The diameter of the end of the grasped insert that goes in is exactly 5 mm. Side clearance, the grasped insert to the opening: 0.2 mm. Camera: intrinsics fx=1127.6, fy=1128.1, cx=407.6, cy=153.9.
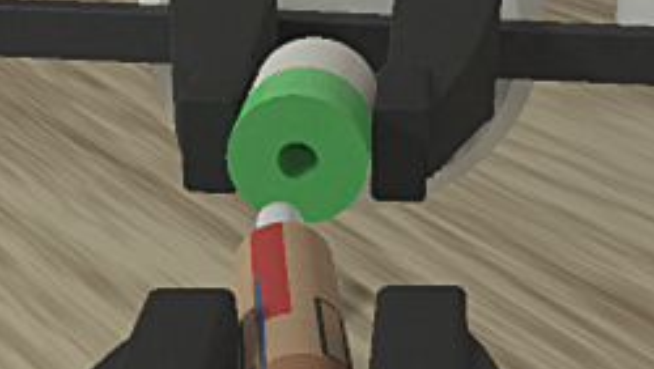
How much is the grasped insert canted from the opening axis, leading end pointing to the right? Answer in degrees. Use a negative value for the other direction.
-10
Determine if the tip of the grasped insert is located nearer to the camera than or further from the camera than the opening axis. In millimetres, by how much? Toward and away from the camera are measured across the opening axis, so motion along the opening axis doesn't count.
nearer, 4 mm
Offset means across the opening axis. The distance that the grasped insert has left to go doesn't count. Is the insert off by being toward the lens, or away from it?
Toward the lens, 4 mm.
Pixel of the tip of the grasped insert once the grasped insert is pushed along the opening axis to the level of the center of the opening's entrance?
(304, 137)
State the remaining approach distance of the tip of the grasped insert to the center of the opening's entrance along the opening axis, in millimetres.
24 mm
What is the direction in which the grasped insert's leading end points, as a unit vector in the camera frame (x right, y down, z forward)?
[-0.15, -0.40, 0.90]
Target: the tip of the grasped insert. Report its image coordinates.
(279, 221)
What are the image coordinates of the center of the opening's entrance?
(297, 161)
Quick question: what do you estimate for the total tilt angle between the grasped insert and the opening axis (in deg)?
11 degrees
